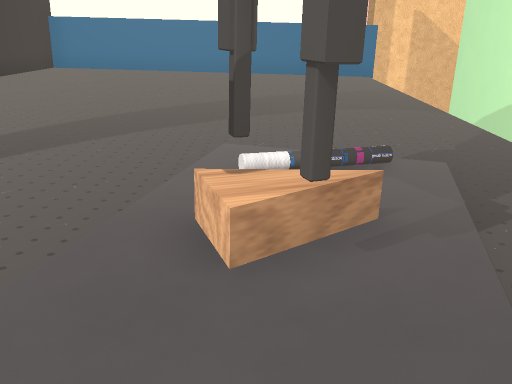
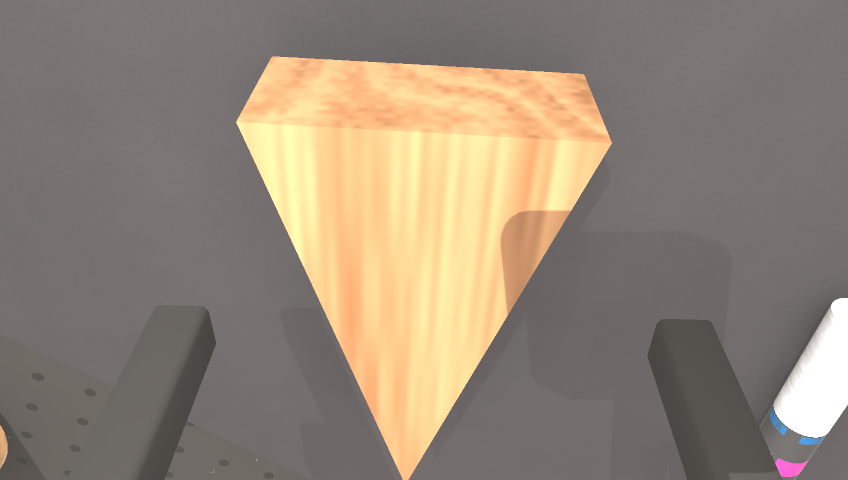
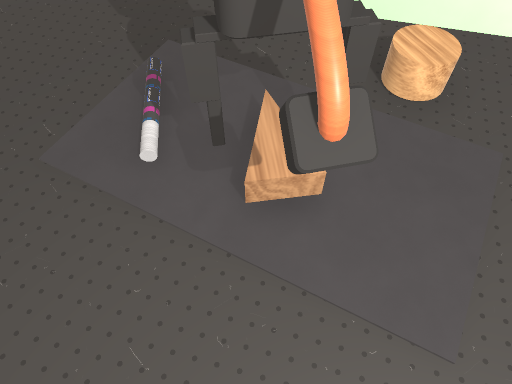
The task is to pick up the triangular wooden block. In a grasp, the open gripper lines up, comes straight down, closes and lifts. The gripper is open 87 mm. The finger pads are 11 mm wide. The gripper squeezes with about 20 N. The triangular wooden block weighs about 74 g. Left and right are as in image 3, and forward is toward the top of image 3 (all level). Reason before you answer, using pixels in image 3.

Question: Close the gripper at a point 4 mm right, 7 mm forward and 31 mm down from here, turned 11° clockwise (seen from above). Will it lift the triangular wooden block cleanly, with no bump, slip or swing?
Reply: Open fingertips: [231, 151] and [324, 151]
Their height above the table: 15 mm
Way in: clear.
The fingers overlap it by 17 mm from their tips.
Width at the pads: 45 mm
Once gripped, the pads press on it about 15° from head-on.
Weight: about 74 g
Center of mass: [277, 155], 6 mm horizontally from the middle of where it's gripped
The pads can hold that.
Answer: Yes
